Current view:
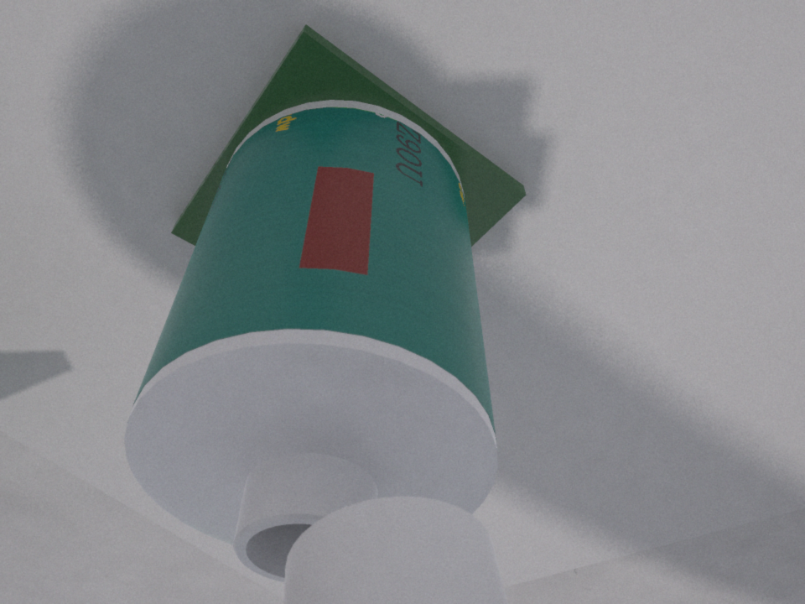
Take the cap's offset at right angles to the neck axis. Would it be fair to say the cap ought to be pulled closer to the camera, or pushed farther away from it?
pushed

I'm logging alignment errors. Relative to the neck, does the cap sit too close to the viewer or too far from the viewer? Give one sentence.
It sits too close to the viewer.

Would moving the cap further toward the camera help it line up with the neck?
No

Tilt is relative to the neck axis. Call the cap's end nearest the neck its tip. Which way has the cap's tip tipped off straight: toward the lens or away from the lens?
Away from the lens, by 8°.

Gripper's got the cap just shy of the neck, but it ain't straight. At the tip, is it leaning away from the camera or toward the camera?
Away

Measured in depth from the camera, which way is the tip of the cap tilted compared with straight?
Away from the camera

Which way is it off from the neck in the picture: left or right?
Right

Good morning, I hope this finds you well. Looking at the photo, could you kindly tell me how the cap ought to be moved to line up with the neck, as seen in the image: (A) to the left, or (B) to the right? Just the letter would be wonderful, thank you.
A

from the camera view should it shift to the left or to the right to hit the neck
to the left

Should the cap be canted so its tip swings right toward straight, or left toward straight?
Right

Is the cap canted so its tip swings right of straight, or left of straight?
Left

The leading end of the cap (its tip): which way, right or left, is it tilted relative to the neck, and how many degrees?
Left, 5°
